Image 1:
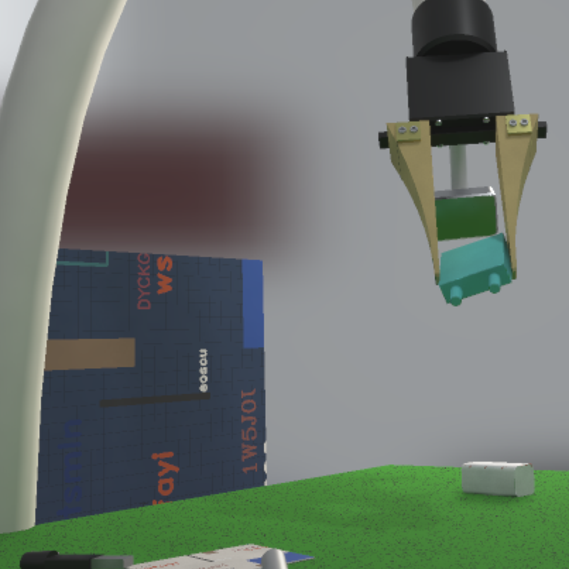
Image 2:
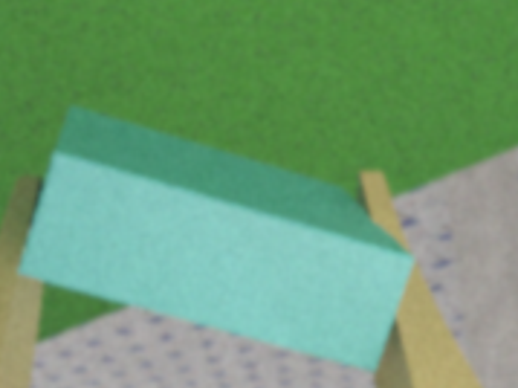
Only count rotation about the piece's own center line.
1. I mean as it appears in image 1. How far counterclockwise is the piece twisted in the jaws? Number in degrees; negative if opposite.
18
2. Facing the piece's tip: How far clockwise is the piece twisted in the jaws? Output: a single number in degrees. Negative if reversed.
-18
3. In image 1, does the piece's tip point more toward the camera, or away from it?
toward
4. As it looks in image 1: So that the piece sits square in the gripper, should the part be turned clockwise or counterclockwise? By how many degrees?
clockwise, 18°
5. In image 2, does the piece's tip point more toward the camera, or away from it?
away
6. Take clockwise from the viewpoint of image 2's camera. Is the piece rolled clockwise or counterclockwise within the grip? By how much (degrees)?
clockwise, 18°
